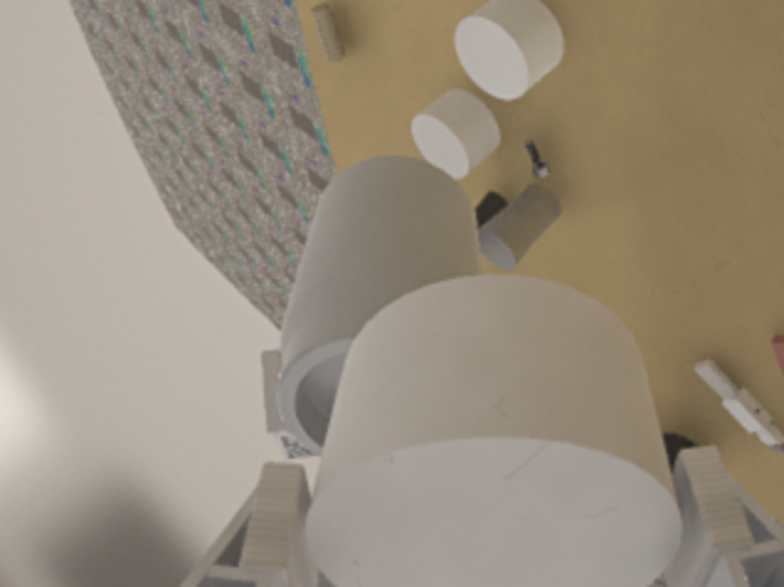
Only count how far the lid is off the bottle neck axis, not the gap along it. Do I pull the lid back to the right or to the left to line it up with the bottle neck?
left
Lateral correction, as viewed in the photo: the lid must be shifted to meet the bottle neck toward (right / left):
Left
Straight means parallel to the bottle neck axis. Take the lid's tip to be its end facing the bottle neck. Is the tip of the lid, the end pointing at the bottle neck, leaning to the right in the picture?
Yes
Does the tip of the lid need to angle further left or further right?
Further left
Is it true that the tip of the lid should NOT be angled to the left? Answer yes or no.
no
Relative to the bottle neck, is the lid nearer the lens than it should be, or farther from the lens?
Nearer
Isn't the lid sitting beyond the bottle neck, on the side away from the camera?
No
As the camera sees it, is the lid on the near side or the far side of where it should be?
the near side
